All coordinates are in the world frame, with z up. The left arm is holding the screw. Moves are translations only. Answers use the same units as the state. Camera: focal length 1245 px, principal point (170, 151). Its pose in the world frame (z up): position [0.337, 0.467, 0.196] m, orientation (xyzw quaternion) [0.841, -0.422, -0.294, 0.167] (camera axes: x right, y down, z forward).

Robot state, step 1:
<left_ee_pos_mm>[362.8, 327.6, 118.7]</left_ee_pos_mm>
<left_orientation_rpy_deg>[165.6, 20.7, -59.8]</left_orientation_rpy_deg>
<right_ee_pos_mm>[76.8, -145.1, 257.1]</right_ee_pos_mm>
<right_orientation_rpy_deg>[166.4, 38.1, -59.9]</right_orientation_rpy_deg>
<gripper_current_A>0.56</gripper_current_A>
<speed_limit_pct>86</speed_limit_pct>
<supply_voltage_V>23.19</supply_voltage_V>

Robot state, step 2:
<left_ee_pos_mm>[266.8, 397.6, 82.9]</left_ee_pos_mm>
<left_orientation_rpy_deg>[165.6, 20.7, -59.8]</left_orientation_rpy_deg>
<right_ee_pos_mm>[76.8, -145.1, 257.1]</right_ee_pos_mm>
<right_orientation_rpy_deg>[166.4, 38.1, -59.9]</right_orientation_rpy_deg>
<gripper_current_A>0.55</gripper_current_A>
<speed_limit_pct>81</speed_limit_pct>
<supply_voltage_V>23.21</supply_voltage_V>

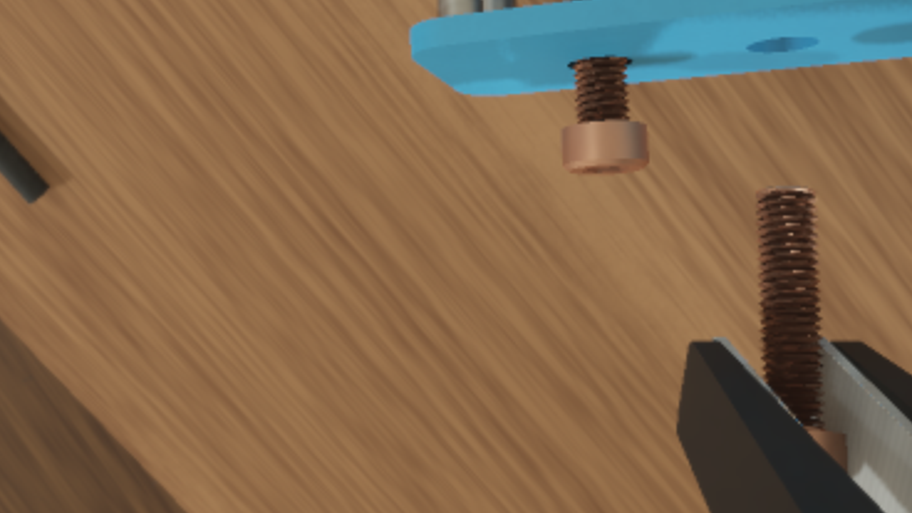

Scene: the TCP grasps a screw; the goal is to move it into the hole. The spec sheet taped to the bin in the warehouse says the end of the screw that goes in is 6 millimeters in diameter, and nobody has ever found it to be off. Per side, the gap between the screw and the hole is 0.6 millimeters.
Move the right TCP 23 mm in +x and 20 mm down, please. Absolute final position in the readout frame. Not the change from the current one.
[99.8, -145.1, 237.1]
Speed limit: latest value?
81%
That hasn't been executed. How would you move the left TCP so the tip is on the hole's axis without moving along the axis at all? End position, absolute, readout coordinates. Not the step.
[267.5, 397.1, 83.0]
